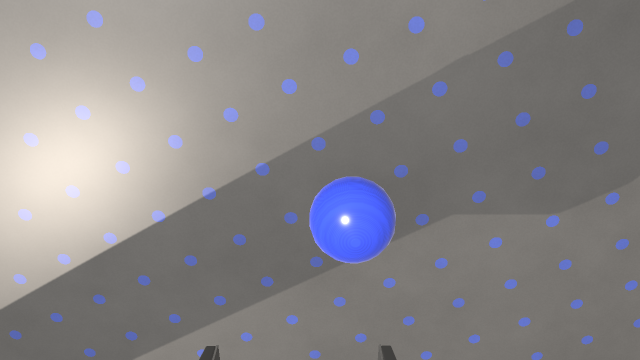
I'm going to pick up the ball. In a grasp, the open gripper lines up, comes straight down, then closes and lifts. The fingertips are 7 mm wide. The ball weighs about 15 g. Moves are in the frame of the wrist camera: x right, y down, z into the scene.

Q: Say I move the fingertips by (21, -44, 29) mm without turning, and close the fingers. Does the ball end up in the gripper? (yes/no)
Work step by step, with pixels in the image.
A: Open fingertips: (285, 219) and (419, 218)
Their height above the table: 20 mm
Way in: clear.
The fingers overlap it by 16 mm from their tips.
Width at the pads: 35 mm
Once gripped, the pads press on it about 10° from head-on.
Weight: about 15 g
Center of mass: (352, 219), 2 mm horizontally from the middle of where it's gripped
The pads can hold that.
Answer: yes
